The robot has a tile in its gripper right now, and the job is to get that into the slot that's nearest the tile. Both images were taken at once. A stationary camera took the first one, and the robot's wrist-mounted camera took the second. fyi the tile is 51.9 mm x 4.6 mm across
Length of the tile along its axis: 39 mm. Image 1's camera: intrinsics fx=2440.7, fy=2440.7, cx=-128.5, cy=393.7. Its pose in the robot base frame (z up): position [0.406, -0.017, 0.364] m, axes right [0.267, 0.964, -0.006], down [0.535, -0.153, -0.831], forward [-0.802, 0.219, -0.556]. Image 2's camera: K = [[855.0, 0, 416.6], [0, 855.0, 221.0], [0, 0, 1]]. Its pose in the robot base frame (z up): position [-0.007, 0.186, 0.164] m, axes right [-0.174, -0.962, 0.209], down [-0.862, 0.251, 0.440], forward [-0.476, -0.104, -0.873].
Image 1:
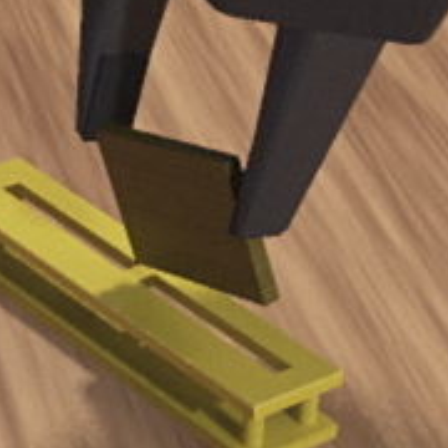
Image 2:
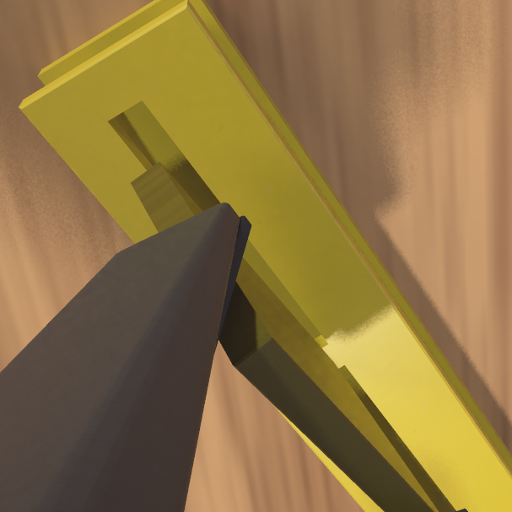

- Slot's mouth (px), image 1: (212, 322)
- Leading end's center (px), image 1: (205, 280)
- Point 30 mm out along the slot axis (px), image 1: (221, 218)
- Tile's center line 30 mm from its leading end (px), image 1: (173, 174)
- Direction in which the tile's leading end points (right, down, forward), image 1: [0.32, 0.83, 0.45]
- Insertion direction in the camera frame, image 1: [0.01, 0.83, 0.56]
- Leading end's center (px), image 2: (246, 284)
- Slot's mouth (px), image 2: (228, 243)
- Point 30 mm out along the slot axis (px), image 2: (232, 348)
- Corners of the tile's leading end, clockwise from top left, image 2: (129, 182), (159, 160), (333, 361), (312, 378)
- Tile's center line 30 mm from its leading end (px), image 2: (330, 414)
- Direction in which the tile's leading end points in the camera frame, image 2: [-0.50, -0.49, 0.71]
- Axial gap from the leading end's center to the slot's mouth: 11.6 mm
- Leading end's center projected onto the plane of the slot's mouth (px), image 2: (243, 248)
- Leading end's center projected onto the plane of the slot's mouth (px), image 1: (202, 320)

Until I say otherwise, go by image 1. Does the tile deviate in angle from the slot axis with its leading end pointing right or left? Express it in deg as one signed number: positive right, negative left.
19

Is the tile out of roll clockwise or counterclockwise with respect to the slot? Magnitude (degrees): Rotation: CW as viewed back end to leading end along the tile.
0°

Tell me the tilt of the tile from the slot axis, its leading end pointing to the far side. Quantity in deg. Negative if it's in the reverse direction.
-2

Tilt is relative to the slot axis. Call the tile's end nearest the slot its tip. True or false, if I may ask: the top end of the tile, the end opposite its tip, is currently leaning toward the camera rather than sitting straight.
False

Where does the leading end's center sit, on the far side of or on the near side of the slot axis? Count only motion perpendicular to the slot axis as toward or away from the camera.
Far side

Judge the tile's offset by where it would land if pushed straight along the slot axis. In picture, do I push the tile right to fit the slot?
Yes

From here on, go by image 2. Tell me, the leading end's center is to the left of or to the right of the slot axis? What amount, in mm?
Right, 2.4 mm
